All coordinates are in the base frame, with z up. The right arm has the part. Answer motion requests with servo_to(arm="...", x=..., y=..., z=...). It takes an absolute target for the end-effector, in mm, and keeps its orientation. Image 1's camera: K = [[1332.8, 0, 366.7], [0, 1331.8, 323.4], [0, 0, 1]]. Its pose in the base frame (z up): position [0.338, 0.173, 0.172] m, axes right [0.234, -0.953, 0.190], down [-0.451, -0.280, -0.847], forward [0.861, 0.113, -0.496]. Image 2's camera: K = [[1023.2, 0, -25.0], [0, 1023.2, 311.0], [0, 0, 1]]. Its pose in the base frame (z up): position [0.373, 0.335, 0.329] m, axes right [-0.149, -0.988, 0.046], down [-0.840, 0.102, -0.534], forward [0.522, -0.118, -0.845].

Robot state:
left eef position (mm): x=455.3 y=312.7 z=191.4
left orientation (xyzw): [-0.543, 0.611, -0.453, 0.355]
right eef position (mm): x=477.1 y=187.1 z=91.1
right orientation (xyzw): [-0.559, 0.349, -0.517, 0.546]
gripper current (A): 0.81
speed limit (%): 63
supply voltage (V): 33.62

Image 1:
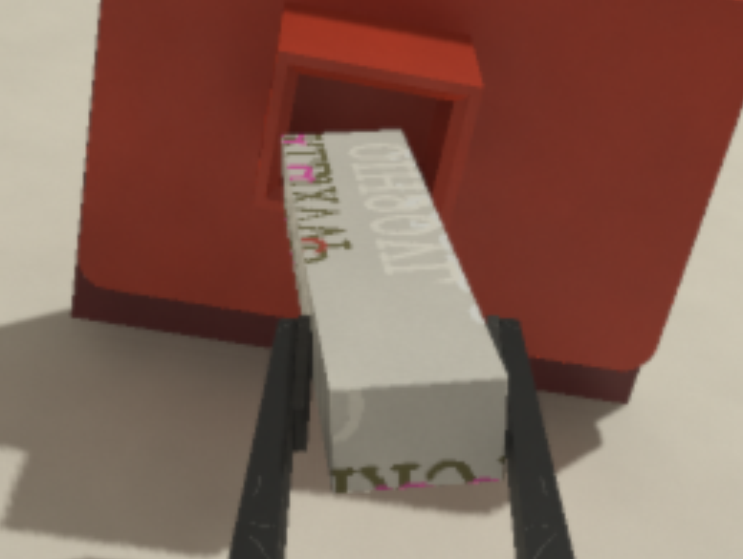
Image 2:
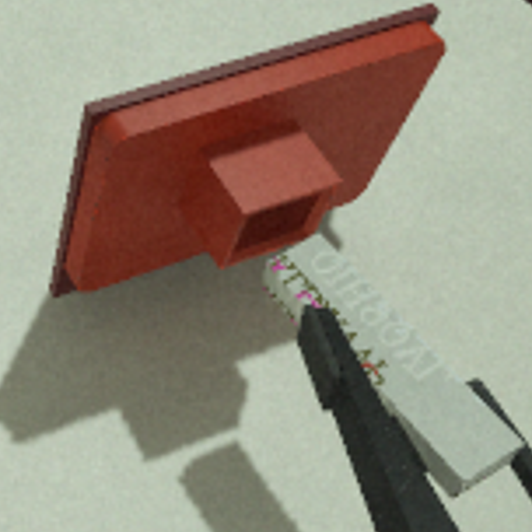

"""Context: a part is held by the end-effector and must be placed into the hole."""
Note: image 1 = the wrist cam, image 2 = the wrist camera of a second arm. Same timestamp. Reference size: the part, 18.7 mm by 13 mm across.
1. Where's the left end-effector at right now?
x=455.3 y=312.7 z=191.4
